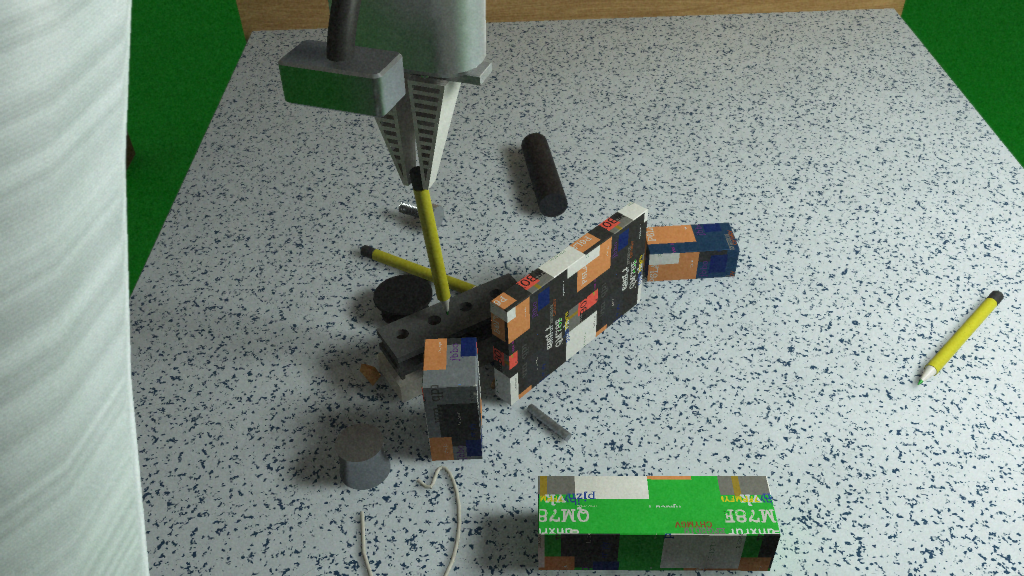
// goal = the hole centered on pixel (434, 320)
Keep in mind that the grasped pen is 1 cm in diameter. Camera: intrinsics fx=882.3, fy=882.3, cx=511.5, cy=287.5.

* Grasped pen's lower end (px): (447, 314)
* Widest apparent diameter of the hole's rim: 14 px
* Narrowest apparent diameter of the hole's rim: 9 px
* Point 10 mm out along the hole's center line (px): (433, 310)
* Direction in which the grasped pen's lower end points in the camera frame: [0.09, 0.70, 0.71]
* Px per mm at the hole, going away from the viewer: 0.9
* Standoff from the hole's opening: 2.8 mm
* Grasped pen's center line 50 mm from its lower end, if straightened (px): (442, 263)
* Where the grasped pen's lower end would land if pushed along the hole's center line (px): (447, 317)
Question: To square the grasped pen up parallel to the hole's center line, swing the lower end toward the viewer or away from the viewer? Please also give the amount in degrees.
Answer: Toward, 4°
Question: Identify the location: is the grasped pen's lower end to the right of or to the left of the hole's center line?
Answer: Right
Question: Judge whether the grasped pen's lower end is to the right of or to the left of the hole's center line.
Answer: Right
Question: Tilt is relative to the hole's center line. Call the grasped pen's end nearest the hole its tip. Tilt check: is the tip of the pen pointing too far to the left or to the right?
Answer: right
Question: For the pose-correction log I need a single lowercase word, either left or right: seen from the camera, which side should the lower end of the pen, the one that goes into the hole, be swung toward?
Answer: left
